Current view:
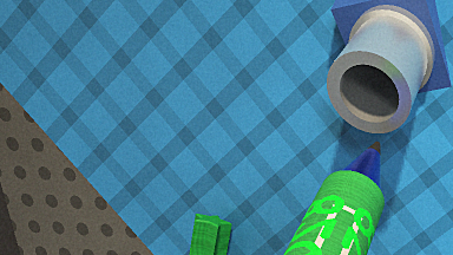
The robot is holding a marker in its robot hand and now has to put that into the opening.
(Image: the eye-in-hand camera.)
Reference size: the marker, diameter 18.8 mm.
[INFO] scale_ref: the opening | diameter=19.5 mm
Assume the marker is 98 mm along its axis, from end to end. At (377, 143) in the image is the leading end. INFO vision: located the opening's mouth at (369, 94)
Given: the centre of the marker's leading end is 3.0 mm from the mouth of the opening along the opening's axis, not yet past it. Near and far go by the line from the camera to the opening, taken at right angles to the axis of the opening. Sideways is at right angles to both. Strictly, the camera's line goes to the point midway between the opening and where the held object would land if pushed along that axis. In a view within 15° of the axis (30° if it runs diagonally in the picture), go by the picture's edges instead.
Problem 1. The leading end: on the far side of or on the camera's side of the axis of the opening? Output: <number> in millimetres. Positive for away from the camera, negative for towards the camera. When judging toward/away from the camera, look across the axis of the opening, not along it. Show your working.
Leading end at (377, 143), opening at (369, 94)
Gap along the axis ≈ 3.0 mm
Pushed straight in, it lands at (379, 139)
Its miss has a component of 33.9 px away from the camera
Scale that way ≈ 2.55 px/mm
Offset = 33.9 / 2.55 = 13.3 mm
Answer: 13.3

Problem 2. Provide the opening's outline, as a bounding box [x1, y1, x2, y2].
[339, 64, 399, 122]

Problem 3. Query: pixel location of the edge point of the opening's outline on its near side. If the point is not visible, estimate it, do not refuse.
(381, 70)

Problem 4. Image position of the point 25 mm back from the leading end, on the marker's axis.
(360, 182)

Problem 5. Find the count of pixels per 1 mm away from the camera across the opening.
2.7

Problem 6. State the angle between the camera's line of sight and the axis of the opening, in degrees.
28

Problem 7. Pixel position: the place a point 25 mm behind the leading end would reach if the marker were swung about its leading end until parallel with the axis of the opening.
(360, 182)

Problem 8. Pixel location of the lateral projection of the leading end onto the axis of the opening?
(367, 98)
